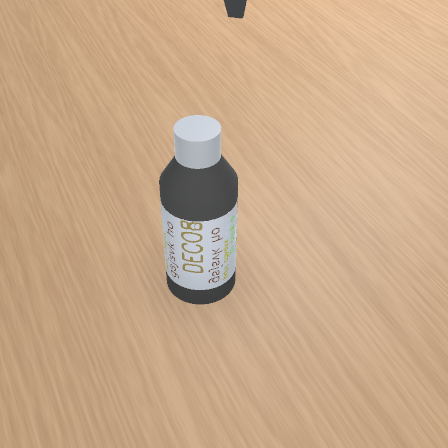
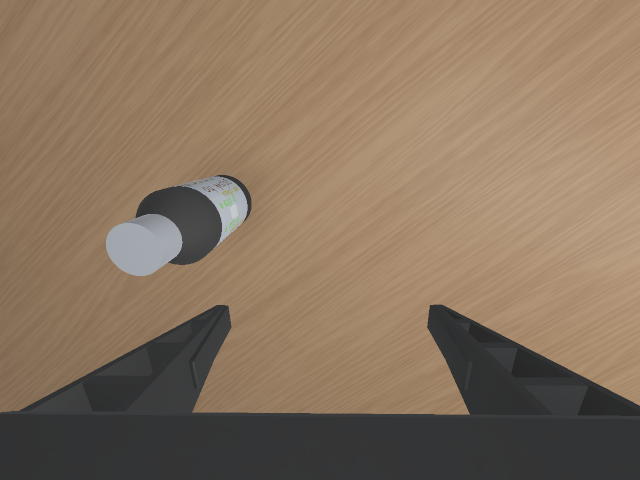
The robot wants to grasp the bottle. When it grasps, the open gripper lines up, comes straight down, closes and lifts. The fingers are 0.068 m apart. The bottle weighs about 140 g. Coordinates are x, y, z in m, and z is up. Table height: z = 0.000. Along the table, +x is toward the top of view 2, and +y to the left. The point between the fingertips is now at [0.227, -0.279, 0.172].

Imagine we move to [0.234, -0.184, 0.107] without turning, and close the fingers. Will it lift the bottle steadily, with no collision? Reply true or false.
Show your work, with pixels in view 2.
Open fingertips: [102, 238] and [220, 236]
Their height above the table: 0.107 m
Way in: clear.
The fingers overlap it by 0.022 m from their tips.
Width at the pads: 0.027 m
Once gripped, the pads press on it head-on.
Weight: about 140 g
Center of mass: [199, 215], 0.001 m horizontally from the middle of where it's gripped
The pads can hold that.
Answer: true

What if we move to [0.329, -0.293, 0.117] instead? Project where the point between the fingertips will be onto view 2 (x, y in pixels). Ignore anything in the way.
[363, 29]

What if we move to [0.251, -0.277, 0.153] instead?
[324, 233]

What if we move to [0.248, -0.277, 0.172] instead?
[322, 260]
